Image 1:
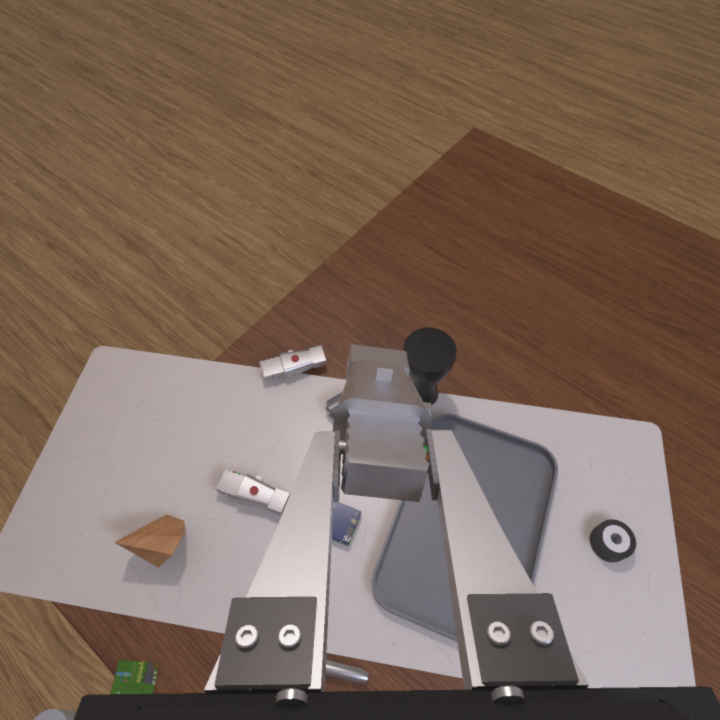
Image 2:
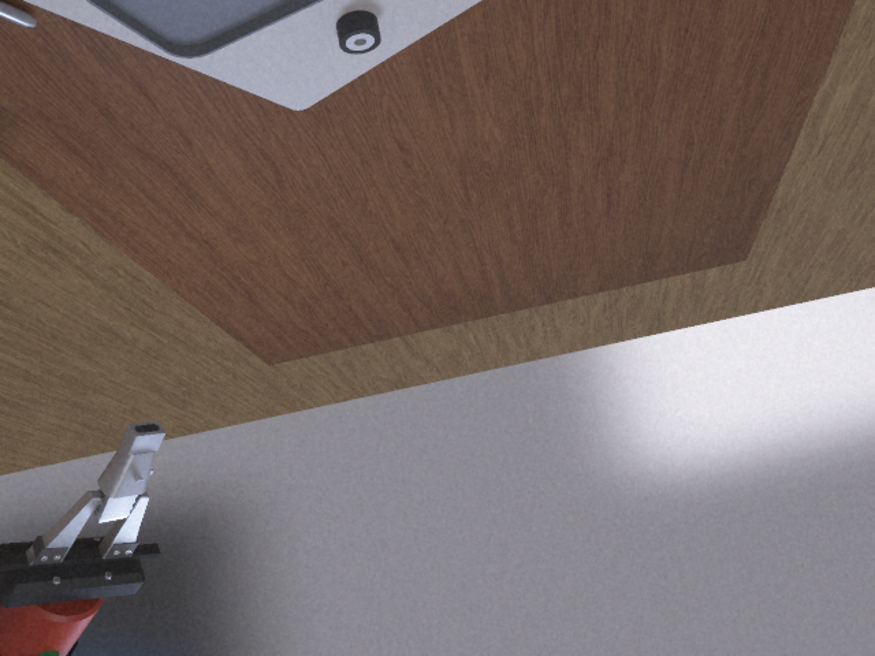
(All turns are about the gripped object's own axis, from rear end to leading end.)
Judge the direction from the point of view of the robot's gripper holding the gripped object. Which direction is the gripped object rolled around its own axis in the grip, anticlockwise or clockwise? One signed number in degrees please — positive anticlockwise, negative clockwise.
-8.9
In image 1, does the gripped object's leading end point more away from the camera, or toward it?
Away
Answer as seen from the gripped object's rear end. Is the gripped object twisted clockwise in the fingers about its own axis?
Yes
